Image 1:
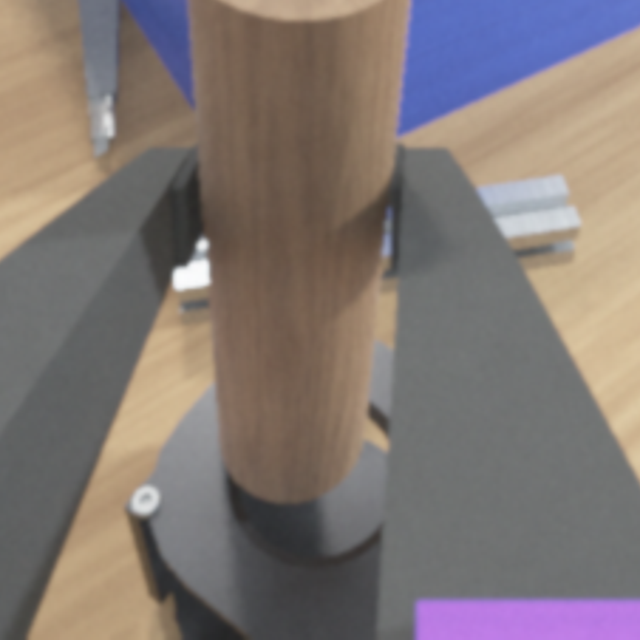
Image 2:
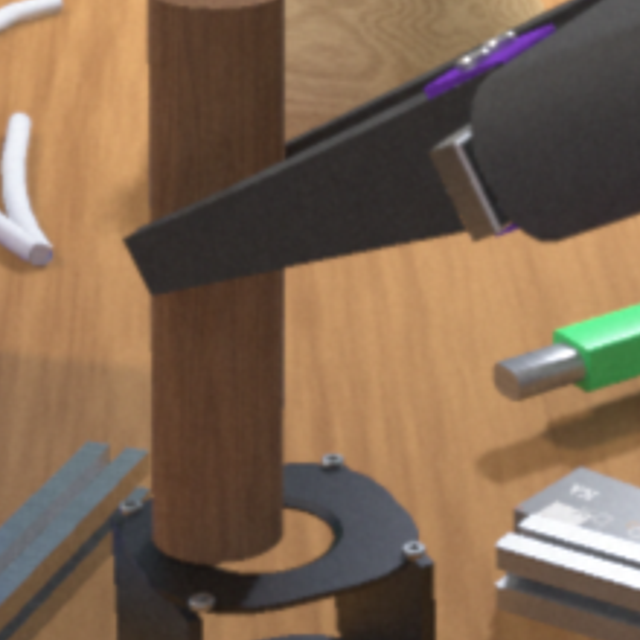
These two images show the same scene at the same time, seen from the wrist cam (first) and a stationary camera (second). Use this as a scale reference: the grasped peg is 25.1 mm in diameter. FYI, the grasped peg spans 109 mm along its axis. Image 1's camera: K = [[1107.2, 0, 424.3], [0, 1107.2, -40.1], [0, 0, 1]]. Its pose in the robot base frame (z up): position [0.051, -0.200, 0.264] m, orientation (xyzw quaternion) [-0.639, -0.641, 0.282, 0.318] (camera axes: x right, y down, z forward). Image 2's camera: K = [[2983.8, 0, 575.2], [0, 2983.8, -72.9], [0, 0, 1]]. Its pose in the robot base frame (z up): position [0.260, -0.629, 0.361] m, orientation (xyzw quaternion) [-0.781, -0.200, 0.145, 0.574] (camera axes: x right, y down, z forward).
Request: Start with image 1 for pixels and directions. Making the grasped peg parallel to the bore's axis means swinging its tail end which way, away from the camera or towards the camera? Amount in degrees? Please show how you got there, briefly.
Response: If it were straight, the grasped peg would be seen about 27° from end-on
It's seen about 27° from end-on
Its tail end leans 27 - 27 = 0°
Answer: 0 degrees

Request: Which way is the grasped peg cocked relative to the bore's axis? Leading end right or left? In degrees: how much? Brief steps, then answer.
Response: Leading end at (292, 429)
50 mm back along its center line: (295, 259)
If it were straight, that would be at (281, 256)
The difference has a component of 13.3 px right
At about 7.03 px/mm, that's 13.3 / 7.03 = 1.9 mm
Its tail end leans asin(1.9 / 50) = 2° that way, so its leading end points left
Answer: left, 2 degrees

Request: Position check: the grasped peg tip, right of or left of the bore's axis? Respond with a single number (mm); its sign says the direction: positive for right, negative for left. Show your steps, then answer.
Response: Leading end at (292, 429), bore at (318, 472)
Gap along the axis ≈ 0.7 mm
Pushed straight in, it lands at (292, 431)
Its miss has a component of 24.6 px left
Scale that way ≈ 5.92 px/mm
Offset = 24.6 / 5.92 = 4.2 mm
Answer: -4.2

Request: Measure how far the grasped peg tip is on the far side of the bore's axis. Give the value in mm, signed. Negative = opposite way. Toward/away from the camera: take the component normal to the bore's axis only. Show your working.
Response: Image 1: leading end at (292, 429), bore at (318, 472)
Image 2: leading end at (218, 532), bore at (264, 533)
Let g be the gap along the axis, d the offset away from image 1's camera, and s the offset to the right in image 1
s ≈ -4.2 mm
In image 1 it looks 7.1 mm out along the axis: 0.43 g + 0.9 d + 0.02 s = 7.1
In image 2 it looks 0.6 mm out along the axis: 0.88 g + 0.23 d + 0.42 s = 0.6
Solving: g = 0.7 mm, d = 7.7 mm
Answer: +7.7
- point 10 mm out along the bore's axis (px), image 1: (317, 443)
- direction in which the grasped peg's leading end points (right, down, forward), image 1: [-0.09, 0.76, 0.64]
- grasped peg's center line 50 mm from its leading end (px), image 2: (217, 290)
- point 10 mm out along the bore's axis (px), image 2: (262, 486)
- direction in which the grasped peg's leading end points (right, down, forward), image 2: [-0.03, 0.96, 0.27]
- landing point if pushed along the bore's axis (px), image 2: (218, 535)
